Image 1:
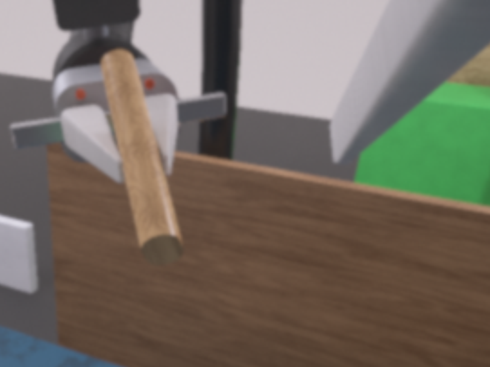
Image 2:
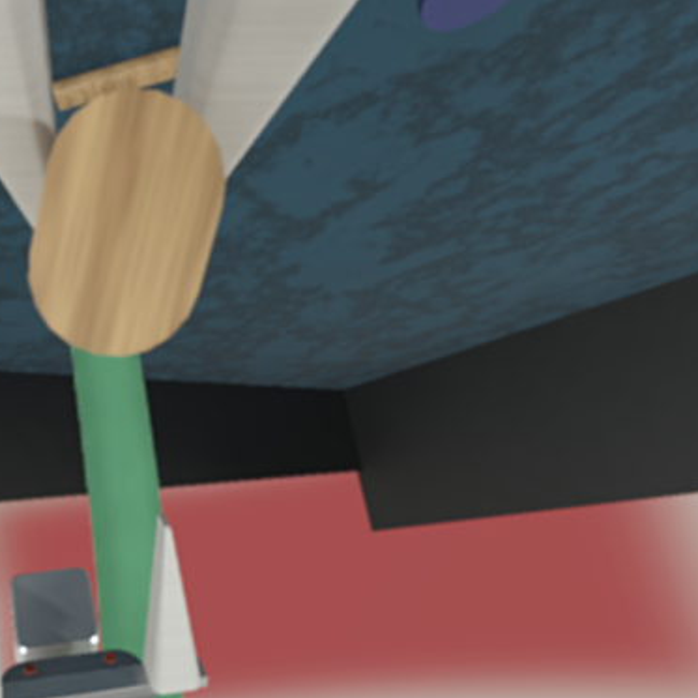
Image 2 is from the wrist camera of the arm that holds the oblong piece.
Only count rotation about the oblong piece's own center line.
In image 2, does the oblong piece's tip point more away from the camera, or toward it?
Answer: Away
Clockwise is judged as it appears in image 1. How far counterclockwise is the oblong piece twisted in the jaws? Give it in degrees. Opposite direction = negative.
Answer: 14
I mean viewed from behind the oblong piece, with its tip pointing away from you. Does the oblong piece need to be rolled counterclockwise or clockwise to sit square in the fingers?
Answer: Counterclockwise
